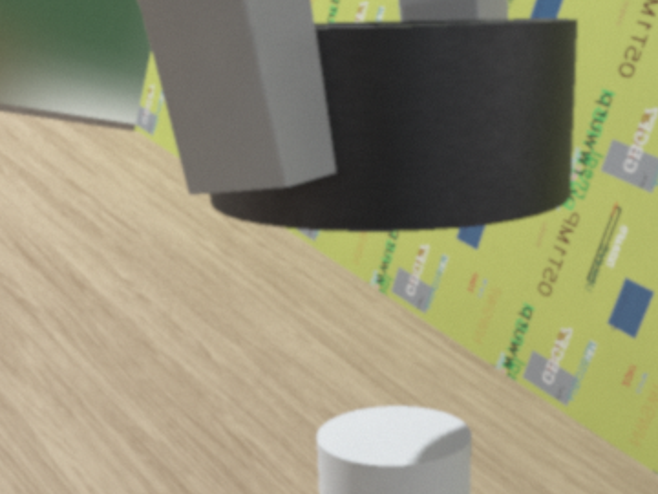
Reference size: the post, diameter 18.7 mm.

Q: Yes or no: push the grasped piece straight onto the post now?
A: Yes. It's lined up and straight, so guide it straight on.
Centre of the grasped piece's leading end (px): (389, 196)
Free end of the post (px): (393, 433)
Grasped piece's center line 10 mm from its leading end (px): (388, 104)
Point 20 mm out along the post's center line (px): (391, 272)
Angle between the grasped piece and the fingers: 7 deg
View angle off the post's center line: 68 deg
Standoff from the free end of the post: 28.7 mm
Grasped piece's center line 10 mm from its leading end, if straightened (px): (388, 104)
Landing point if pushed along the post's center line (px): (393, 433)
